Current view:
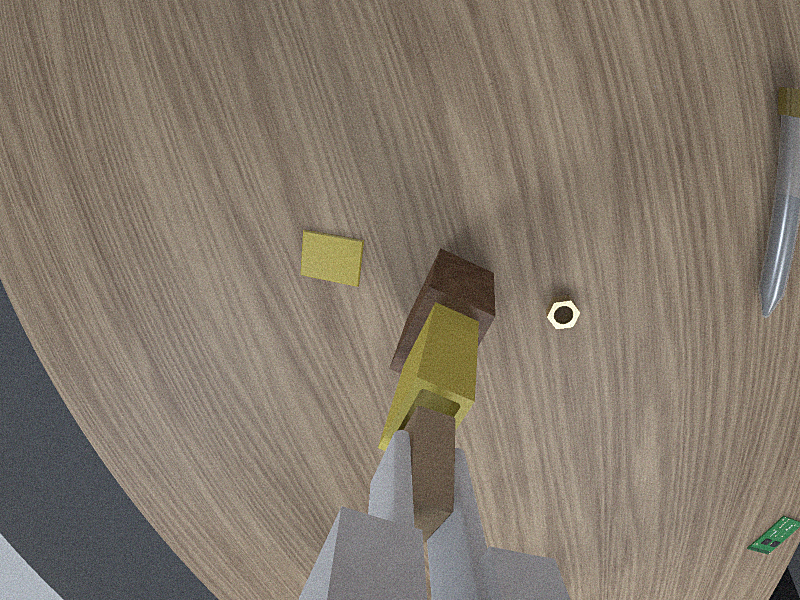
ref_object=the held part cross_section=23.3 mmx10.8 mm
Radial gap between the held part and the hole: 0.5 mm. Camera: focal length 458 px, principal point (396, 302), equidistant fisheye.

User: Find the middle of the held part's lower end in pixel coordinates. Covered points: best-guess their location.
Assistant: (420, 437)
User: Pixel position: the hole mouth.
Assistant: (423, 426)
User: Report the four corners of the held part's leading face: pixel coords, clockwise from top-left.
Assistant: (419, 405), (453, 417), (420, 465), (389, 455)
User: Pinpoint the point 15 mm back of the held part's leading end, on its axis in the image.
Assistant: (415, 480)
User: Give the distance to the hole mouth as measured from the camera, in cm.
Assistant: 12.9 cm
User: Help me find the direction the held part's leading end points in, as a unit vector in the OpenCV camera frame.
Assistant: [0.11, -0.50, 0.86]
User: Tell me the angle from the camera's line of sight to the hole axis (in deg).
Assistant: 41
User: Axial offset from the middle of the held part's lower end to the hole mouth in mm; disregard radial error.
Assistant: 3.6 mm
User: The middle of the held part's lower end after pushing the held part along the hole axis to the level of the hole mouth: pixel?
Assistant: (421, 429)
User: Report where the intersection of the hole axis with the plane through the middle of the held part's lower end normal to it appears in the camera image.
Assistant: (421, 435)
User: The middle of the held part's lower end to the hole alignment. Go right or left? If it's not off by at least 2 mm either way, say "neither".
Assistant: neither
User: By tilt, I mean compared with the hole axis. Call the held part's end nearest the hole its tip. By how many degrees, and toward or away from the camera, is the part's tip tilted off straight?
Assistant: 4 degrees, toward the camera.
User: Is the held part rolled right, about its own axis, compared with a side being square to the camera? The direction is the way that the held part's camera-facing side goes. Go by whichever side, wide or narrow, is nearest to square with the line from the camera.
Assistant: Yes
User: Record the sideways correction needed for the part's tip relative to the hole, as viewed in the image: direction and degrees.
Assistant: Right, 5°
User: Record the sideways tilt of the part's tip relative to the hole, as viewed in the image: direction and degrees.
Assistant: Left, 5°
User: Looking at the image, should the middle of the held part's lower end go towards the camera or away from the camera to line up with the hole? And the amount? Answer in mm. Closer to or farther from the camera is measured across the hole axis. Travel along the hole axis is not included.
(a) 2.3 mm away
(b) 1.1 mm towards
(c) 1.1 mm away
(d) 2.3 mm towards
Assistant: b
